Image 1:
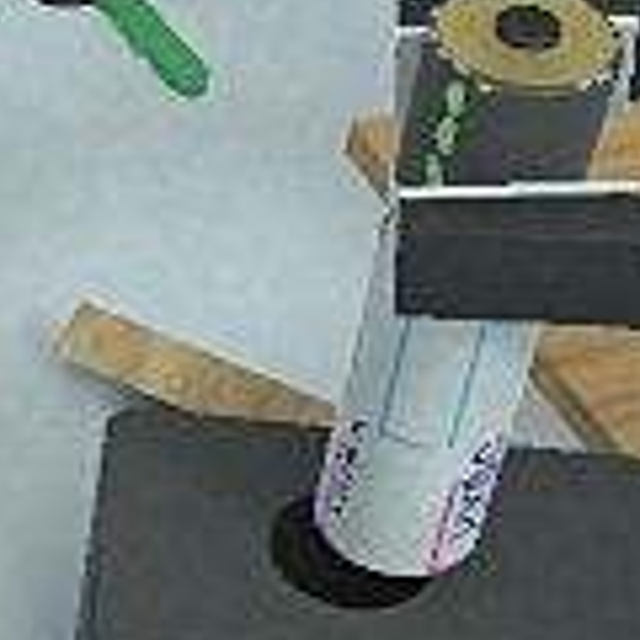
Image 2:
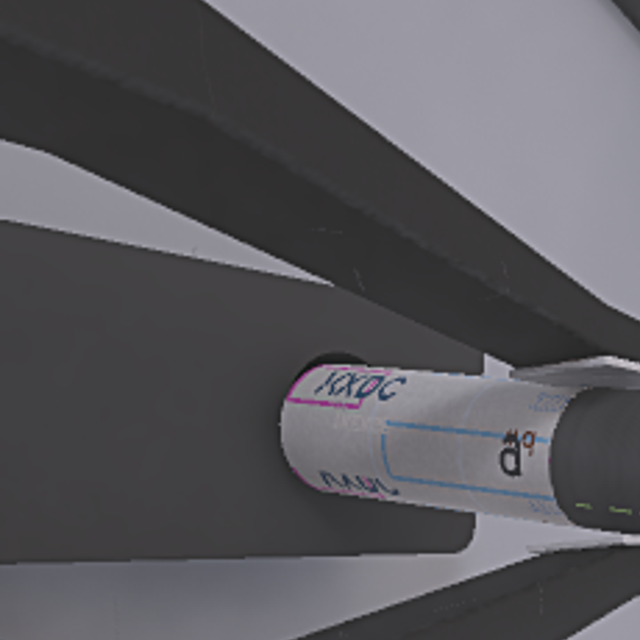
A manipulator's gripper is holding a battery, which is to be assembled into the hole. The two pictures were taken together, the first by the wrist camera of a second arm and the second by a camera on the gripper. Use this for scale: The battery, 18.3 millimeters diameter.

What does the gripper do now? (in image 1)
Move the battery 3.9 mm left and 2.4 mm toward the camera. Then push it straight in.
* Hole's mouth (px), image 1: x=351, y=548
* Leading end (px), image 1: x=395, y=520
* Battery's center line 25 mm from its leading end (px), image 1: x=440, y=353
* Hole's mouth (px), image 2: x=340, y=417
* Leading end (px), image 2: x=333, y=428
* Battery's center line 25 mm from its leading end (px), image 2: x=464, y=443
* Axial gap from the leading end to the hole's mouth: 3.6 mm
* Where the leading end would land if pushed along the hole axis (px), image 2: x=315, y=426
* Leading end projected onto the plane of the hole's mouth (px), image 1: x=389, y=542
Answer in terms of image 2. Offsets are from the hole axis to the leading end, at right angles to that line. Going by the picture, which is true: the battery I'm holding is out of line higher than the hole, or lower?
lower
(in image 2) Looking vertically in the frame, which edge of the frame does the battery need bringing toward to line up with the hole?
The top edge
